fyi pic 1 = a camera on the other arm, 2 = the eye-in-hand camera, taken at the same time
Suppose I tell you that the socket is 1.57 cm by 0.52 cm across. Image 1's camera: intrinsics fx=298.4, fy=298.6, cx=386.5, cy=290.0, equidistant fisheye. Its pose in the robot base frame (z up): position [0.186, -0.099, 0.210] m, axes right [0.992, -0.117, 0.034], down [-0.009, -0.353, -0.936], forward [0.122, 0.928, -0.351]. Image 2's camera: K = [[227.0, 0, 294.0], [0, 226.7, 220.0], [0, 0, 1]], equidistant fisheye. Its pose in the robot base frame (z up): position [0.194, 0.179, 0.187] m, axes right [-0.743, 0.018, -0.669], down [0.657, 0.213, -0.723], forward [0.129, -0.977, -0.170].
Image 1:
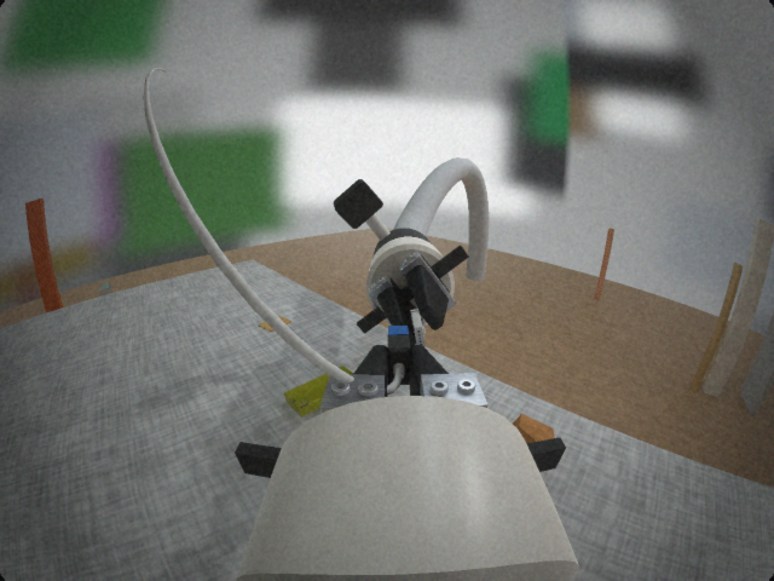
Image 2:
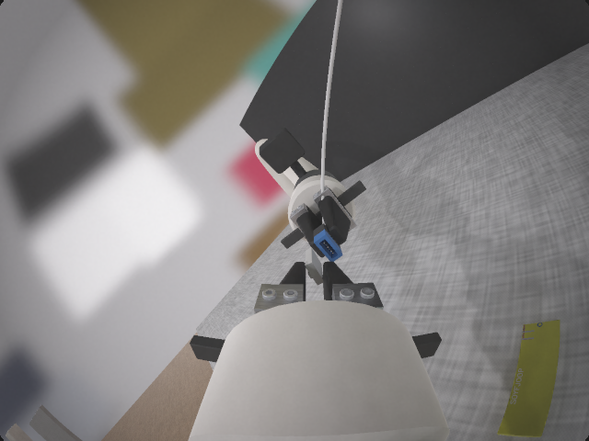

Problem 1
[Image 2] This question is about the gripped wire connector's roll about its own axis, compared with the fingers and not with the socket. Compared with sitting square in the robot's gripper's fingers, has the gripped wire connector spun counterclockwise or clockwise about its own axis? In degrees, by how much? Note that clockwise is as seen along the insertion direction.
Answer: 28° counterclockwise
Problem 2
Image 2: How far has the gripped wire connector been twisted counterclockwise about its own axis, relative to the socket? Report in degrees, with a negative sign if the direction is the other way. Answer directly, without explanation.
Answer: -10
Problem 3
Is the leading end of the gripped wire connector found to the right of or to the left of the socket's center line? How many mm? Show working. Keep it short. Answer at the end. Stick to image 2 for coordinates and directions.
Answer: Leading end at (313, 257), socket at (328, 249)
Gap along the axis ≈ 0.1 mm
Pushed straight in, it lands at (313, 257)
Its miss has a component of 15.7 px left
Scale that way ≈ 1.44 px/mm
Offset = 15.7 / 1.44 = 10.9 mm
=> 10.9 mm left
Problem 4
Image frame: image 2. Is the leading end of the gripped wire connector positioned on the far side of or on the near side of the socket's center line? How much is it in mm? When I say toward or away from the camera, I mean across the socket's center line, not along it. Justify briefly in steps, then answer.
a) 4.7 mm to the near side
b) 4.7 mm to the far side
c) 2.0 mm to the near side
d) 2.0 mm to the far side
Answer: Image 2: leading end at (313, 257), socket at (328, 249)
Image 1: leading end at (420, 340), socket at (397, 343)
Let g be the gap along the axis, d the offset away from image 2's camera, and s the offset to the right in image 2
s ≈ -10.9 mm
In image 2 it looks 3.5 mm out along the axis: 0.44 g + 0.89 d + 0.07 s = 3.5
In image 1 it looks 0.9 mm out along the axis: 0.48 g - 0.77 d - 0.41 s = 0.9
Solving: g = 0.1 mm, d = 4.7 mm
=> b
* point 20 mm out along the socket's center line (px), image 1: (396, 326)
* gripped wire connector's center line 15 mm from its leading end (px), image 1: (417, 327)
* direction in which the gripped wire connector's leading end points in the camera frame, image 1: [-0.01, 0.32, -0.95]
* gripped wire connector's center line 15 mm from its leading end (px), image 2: (314, 268)
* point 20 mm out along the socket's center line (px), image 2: (331, 263)
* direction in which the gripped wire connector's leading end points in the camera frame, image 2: [0.05, -0.32, 0.95]
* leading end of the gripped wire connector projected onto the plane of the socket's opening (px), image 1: (420, 340)
